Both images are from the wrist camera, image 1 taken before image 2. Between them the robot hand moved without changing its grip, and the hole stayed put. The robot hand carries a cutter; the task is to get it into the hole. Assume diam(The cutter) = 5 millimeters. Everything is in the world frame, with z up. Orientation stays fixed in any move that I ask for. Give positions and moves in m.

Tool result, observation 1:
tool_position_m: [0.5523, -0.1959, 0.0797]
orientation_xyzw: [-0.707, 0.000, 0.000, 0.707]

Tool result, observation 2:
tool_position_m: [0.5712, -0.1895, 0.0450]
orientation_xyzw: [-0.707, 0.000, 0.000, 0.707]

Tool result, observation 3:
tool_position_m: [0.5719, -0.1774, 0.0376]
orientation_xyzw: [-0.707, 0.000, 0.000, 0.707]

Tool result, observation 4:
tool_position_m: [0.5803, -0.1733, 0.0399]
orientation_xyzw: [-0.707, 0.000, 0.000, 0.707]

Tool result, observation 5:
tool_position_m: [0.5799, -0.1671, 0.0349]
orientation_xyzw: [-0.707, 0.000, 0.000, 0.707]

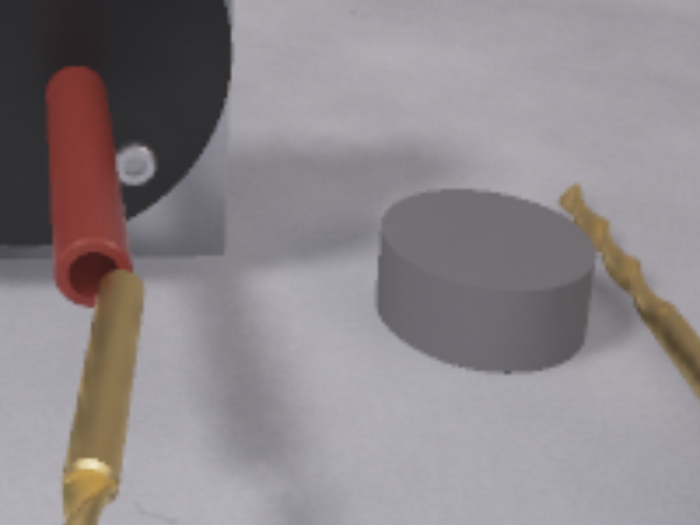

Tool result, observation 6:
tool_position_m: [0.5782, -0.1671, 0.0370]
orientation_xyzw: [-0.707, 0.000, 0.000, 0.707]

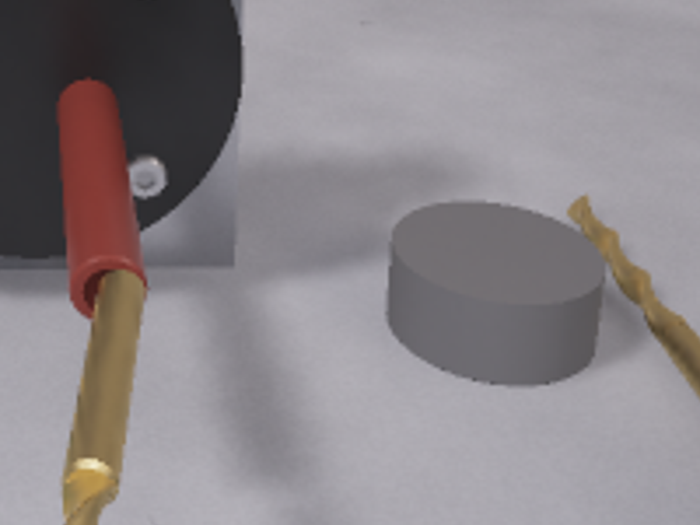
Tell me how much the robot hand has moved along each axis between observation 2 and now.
[0.0070, 0.0224, -0.0080]
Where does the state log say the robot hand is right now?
[0.5782, -0.1671, 0.0370]
